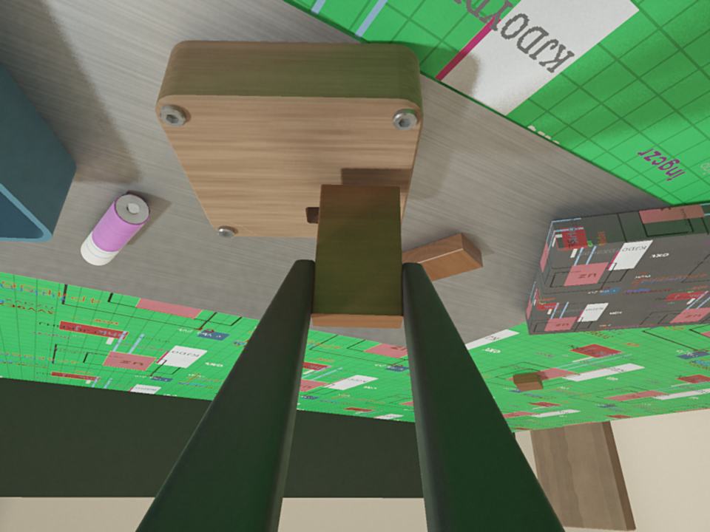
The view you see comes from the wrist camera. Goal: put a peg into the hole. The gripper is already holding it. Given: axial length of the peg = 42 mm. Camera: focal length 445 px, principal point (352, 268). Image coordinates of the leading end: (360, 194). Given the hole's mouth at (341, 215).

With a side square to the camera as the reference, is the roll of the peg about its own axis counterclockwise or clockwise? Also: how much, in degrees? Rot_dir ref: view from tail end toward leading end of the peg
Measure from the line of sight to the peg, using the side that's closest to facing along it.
Clockwise, 0.4°
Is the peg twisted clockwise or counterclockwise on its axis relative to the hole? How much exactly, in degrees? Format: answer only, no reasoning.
Counterclockwise, 0.4°
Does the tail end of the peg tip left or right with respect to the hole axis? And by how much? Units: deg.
Left, 1.2°
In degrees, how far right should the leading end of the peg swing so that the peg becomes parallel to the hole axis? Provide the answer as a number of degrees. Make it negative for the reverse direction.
-1.2
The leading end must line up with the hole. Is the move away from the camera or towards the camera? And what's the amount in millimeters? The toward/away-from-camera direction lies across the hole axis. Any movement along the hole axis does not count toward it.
Away, 23.0 mm
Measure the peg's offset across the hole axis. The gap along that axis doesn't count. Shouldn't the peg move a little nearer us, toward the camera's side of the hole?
No
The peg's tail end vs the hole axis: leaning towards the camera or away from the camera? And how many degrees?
Towards, 1.0°
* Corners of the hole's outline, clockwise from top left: (304, 206), (377, 207), (375, 224), (307, 223)
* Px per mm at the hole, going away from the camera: 1.5
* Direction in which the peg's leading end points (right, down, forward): [0.03, -0.88, 0.47]
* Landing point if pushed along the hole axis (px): (360, 175)
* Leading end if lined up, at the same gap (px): (340, 233)
